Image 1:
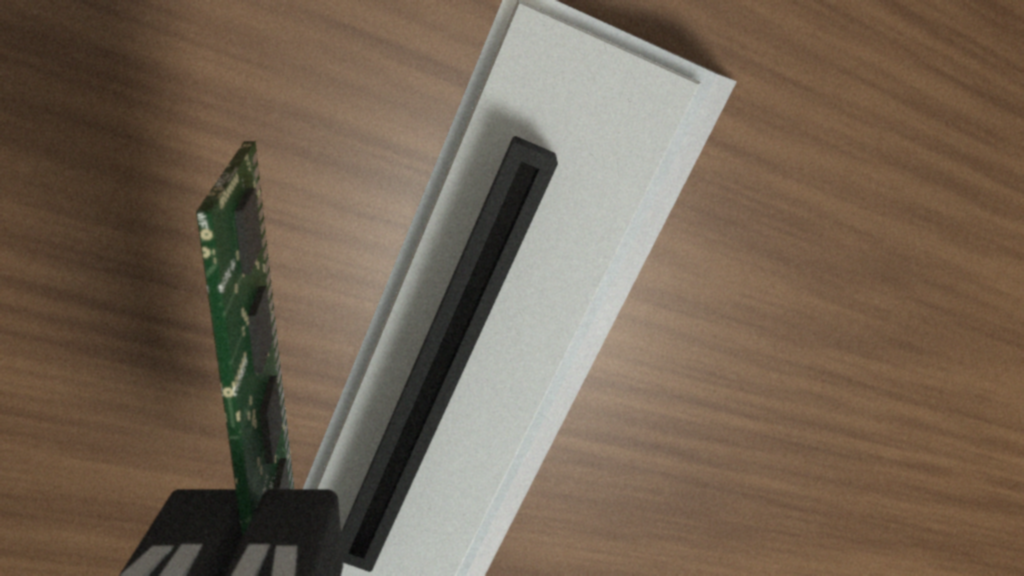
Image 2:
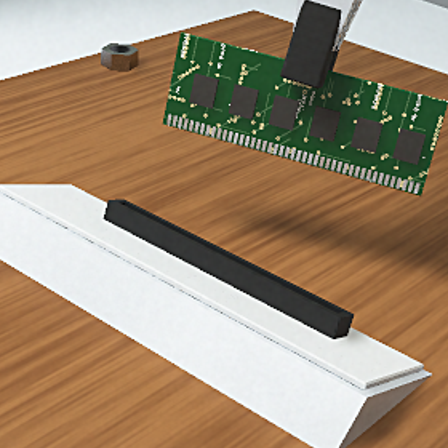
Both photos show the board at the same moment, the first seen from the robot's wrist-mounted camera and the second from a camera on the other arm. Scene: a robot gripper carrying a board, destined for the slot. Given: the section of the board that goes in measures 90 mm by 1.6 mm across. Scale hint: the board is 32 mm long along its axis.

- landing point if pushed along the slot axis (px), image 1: [322, 337]
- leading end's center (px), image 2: [288, 158]
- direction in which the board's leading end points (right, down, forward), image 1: [-0.11, -0.39, 0.91]

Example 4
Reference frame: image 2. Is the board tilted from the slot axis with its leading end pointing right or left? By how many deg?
4° right

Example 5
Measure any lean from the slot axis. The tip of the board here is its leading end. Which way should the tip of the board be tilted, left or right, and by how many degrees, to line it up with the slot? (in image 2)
Left, 4 degrees
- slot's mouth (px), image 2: [222, 253]

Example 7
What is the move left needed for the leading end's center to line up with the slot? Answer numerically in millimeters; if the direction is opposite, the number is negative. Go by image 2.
+12
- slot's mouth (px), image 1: [435, 377]
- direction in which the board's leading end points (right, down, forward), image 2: [-0.20, 0.92, 0.32]
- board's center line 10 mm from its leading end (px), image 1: [273, 453]

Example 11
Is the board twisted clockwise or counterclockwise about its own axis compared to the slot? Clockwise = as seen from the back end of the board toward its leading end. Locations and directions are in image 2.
counterclockwise
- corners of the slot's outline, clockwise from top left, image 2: [118, 202], [125, 202], [342, 311], [336, 312]

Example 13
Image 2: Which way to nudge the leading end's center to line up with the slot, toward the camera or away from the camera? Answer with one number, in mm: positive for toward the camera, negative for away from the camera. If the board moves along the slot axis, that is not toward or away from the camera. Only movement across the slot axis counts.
+20

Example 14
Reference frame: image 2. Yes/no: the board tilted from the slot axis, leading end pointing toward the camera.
no

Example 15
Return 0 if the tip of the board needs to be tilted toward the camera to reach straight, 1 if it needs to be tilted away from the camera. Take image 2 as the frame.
0
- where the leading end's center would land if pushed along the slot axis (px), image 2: [260, 248]
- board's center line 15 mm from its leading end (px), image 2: [299, 115]
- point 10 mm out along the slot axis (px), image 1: [431, 400]
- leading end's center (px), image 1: [281, 418]
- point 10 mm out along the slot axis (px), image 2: [231, 224]
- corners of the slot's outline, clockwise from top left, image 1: [520, 162], [539, 170], [364, 558], [348, 552]

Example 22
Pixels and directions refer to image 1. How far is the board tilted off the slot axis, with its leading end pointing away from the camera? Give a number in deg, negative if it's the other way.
-1
